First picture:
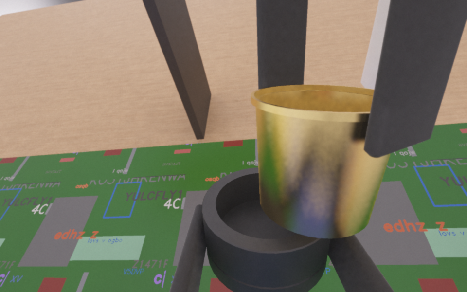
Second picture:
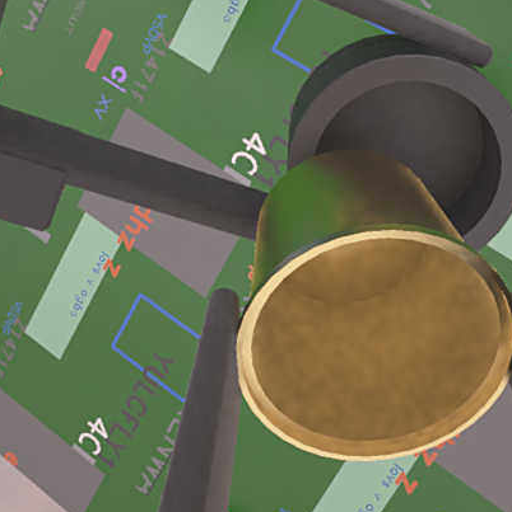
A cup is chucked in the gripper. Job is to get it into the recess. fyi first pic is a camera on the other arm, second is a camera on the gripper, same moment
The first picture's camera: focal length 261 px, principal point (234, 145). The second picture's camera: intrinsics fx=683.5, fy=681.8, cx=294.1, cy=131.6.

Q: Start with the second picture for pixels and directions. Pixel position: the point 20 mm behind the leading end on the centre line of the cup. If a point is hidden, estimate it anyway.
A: (360, 285)

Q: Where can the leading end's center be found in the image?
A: (346, 230)

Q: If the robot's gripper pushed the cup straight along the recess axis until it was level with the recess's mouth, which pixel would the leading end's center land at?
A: (345, 222)

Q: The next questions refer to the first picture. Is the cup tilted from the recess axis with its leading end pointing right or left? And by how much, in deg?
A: 1° left

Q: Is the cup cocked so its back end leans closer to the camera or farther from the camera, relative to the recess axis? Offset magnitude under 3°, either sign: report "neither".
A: Farther

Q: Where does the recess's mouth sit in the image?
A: (266, 200)

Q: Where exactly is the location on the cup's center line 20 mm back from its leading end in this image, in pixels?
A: (318, 151)

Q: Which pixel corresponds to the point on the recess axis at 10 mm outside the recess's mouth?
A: (266, 179)

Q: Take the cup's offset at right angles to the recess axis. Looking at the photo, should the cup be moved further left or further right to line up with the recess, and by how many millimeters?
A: Further left, 17.0 mm

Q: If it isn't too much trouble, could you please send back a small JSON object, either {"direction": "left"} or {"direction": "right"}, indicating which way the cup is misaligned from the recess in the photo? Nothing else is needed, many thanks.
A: {"direction": "right"}

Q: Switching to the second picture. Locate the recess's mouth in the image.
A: (406, 172)

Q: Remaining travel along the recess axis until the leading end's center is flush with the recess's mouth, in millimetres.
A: 4.0 mm

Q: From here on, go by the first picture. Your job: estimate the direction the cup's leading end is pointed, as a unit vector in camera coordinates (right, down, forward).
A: [0.01, 0.93, 0.36]

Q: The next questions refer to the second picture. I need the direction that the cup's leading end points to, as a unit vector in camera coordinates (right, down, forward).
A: [-0.06, -0.38, 0.92]

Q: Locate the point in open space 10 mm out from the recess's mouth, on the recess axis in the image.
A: (414, 191)

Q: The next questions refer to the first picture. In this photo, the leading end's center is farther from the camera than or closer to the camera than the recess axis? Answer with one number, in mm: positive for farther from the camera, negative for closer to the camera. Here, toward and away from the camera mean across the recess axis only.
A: -3.6

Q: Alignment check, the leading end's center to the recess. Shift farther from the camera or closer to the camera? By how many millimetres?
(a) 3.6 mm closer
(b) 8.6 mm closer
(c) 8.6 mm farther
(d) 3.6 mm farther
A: d

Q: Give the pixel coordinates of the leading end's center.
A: (312, 202)

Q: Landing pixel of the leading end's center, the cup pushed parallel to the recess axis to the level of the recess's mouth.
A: (311, 211)

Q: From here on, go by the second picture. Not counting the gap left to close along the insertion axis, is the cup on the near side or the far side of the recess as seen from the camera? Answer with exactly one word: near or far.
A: far
